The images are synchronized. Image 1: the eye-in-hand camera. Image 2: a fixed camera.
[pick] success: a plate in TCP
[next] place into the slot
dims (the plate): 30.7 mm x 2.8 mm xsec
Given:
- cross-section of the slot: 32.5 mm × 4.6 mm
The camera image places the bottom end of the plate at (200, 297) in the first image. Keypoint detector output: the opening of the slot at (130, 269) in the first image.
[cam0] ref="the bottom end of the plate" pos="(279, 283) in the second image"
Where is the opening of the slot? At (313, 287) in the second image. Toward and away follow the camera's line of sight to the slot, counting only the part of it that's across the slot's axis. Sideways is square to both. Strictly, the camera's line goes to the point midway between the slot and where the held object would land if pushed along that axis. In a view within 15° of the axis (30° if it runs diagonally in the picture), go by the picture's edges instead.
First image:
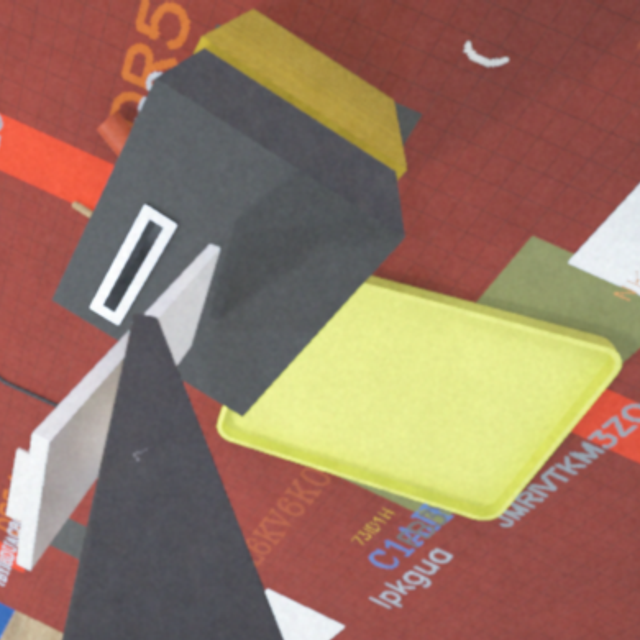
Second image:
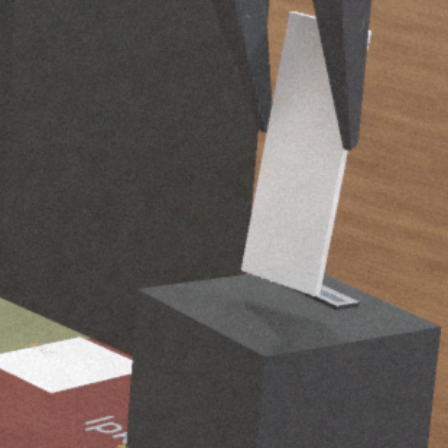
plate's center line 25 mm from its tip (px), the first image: (168, 337)
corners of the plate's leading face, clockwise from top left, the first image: (210, 243), (220, 247), (191, 345), (182, 342)
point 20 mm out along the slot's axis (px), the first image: (107, 300)
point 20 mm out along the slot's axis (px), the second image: (318, 231)
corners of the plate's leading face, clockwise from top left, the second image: (241, 270), (246, 269), (319, 295), (314, 296)
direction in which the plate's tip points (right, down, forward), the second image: [-0.19, 0.97, 0.15]
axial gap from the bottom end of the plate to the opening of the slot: 6.3 mm
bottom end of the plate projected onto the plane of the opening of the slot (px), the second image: (278, 301)
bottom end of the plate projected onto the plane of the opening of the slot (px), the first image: (205, 287)
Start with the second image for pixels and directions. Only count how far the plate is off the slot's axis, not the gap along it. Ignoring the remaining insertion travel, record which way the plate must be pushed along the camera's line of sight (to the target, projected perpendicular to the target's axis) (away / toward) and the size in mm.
Away, 18.8 mm
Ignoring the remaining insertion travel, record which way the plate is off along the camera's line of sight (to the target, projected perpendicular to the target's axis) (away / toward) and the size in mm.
Toward, 18.8 mm
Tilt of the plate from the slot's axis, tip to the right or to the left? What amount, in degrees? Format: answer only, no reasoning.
6 degrees left
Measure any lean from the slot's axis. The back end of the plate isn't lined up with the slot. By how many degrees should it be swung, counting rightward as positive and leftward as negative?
-6°
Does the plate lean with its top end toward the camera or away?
away
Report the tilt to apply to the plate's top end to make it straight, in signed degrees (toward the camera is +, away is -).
+4°
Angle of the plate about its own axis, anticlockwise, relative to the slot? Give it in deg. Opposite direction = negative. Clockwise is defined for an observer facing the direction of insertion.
16
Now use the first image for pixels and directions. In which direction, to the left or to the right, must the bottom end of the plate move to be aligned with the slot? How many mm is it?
20.7 mm left
